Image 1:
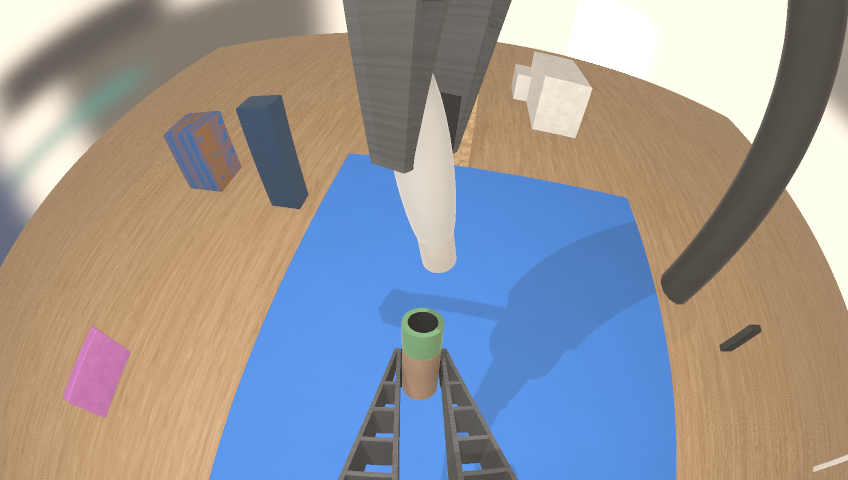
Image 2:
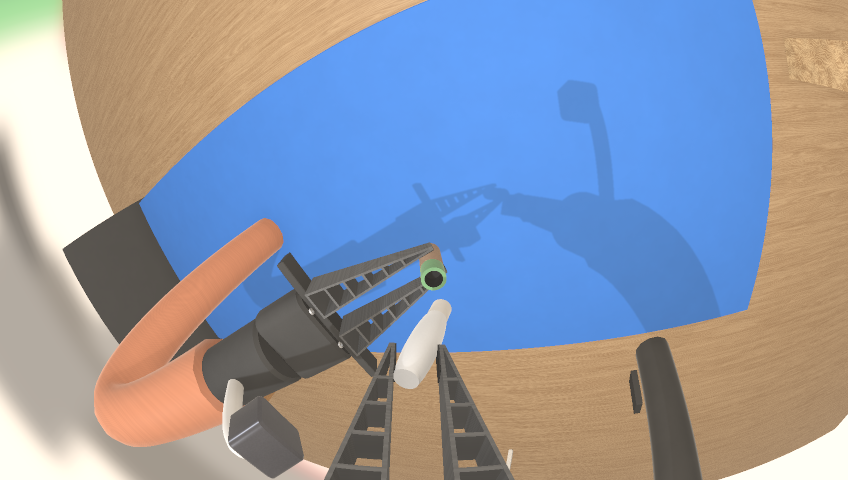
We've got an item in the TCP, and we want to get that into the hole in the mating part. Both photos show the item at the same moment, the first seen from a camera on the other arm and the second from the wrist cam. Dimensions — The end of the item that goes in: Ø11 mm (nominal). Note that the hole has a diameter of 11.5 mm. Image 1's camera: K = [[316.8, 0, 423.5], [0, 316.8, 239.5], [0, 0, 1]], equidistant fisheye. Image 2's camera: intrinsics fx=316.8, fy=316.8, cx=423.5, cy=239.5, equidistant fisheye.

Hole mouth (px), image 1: x=423, y=322
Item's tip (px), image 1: x=439, y=260
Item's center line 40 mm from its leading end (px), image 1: x=421, y=151
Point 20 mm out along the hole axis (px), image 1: x=425, y=278
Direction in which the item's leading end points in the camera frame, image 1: [0.14, 0.70, 0.70]
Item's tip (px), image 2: x=441, y=307
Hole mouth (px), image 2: x=433, y=279
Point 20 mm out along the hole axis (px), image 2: x=436, y=295
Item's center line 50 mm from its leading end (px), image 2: x=412, y=365
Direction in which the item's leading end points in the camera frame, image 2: [0.29, -0.31, 0.91]
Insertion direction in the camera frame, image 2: [-0.05, -0.35, 0.94]
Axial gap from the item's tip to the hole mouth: 27.2 mm
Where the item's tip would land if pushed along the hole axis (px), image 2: x=437, y=284
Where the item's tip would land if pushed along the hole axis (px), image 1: x=434, y=321
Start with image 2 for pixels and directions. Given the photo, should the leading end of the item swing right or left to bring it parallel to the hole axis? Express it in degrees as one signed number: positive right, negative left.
-19
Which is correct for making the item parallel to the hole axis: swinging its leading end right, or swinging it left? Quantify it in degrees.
Left, 19°
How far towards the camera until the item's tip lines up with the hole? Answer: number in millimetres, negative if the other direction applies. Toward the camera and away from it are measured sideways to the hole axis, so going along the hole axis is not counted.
3.9
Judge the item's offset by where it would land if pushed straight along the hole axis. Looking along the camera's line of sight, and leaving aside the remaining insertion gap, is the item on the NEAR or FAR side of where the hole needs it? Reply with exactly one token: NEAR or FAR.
FAR
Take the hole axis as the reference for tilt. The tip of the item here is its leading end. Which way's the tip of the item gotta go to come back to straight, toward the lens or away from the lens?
Toward
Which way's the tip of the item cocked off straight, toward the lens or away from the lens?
Away
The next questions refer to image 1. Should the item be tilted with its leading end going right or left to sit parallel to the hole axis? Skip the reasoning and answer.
Left
